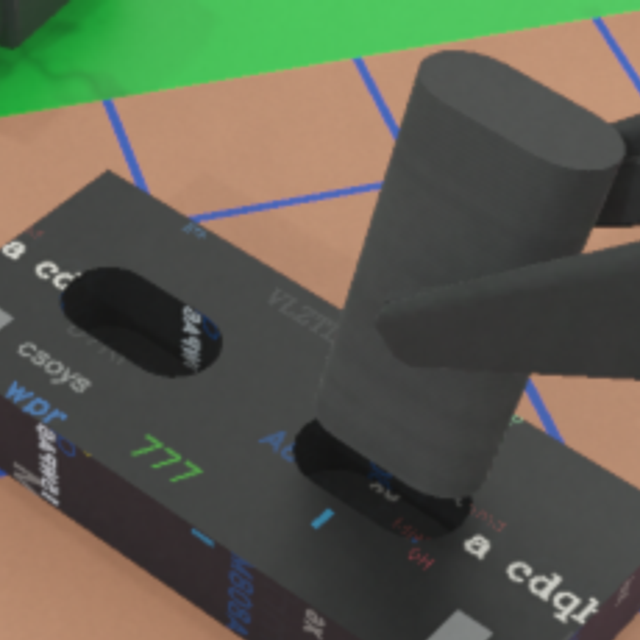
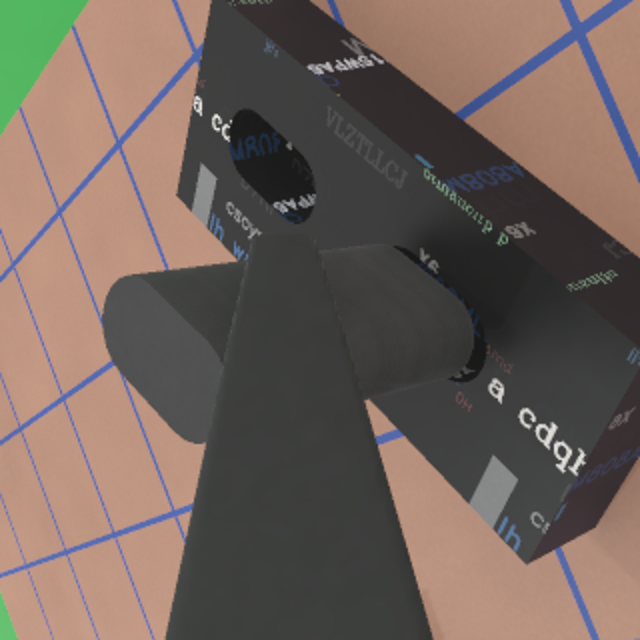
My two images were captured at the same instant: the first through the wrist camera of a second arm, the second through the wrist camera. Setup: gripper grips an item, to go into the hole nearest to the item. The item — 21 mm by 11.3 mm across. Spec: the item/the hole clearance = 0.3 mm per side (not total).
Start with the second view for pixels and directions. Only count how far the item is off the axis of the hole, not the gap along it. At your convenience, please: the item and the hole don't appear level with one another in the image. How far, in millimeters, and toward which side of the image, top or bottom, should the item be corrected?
Toward the bottom, 1 mm

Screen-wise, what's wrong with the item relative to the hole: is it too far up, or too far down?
It's too far up on the screen.

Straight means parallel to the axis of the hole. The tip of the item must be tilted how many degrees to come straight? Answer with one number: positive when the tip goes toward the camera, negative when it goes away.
+11°

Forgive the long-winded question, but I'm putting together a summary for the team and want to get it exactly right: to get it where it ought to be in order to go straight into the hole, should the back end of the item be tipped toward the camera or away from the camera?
Away

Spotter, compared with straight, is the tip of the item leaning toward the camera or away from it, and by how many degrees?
Away from the camera, 11°

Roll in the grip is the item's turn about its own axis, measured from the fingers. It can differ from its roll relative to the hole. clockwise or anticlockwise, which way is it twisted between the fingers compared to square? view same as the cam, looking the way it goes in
clockwise

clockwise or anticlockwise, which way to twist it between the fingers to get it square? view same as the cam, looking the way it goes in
anticlockwise

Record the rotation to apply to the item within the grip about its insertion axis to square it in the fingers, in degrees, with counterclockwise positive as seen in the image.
+8°

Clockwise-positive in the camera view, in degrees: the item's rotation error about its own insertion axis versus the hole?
-2°

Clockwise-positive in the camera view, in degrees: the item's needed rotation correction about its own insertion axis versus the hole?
2°

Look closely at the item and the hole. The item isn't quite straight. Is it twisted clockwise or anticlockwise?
anticlockwise

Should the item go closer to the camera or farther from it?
Farther

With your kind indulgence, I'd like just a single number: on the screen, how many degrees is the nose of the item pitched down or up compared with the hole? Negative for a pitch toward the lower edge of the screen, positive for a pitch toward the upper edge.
-5°

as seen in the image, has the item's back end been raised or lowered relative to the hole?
it's been raised.

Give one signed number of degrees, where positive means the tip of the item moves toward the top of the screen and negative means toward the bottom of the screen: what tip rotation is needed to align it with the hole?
5
